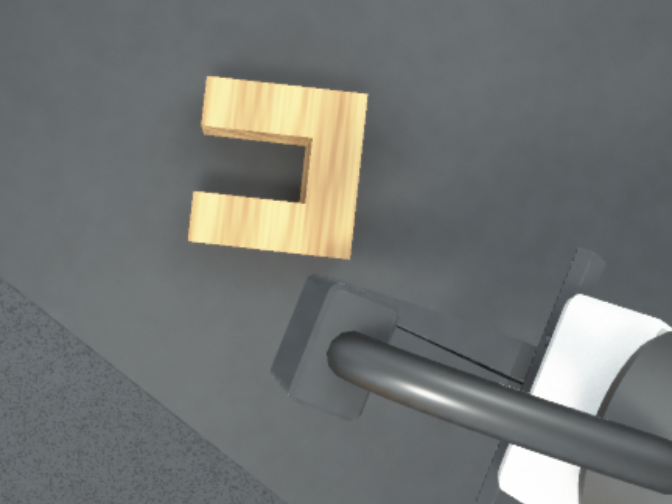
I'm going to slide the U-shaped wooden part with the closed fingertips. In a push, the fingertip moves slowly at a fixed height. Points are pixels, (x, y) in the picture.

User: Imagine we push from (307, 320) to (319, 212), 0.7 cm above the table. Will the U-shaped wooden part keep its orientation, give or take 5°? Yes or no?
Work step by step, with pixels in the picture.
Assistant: In the picture, it goes mostly up.
The center of mass is at (285, 171).
The push's line passes right of the center of mass.
Pushing up, right of the center of mass, turns it counterclockwise.
Answer: No
